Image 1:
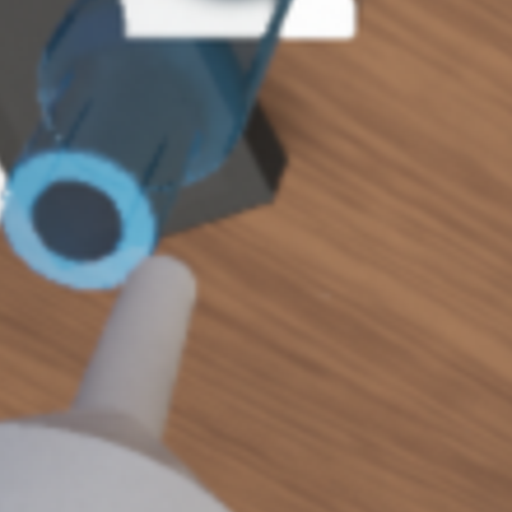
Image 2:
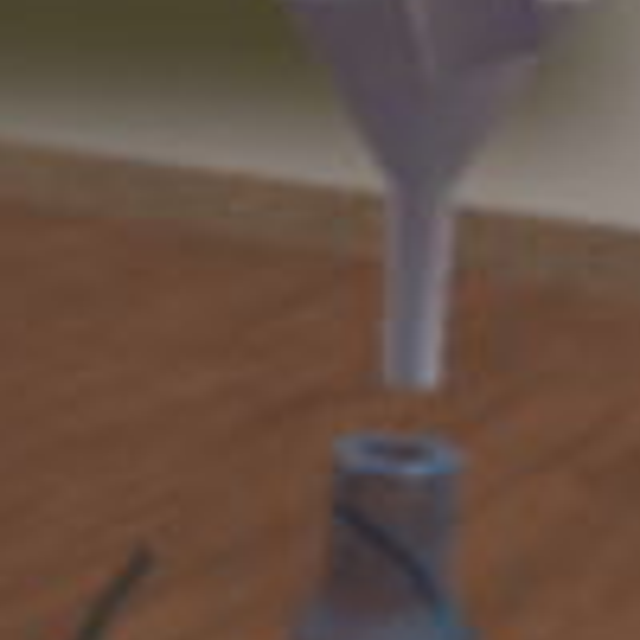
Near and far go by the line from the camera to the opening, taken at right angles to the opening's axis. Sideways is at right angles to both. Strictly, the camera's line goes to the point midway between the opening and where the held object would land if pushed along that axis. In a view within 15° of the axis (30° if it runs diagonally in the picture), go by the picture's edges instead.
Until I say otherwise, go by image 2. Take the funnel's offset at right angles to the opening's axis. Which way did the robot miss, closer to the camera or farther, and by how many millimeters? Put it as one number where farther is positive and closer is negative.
+9.7 mm

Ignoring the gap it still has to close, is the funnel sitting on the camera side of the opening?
No

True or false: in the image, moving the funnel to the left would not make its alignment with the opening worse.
True

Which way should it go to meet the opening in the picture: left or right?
Left

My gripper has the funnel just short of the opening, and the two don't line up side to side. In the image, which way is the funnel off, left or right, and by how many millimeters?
Right, 0.9 mm

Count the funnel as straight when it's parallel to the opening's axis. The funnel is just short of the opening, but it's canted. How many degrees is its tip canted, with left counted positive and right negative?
-3°

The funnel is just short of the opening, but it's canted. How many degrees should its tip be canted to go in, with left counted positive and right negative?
+3°

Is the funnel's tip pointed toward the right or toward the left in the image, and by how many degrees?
Toward the right, 3°

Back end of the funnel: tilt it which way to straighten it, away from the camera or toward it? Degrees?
Toward the camera, 3°

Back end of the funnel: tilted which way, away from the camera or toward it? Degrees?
Away from the camera, 3°
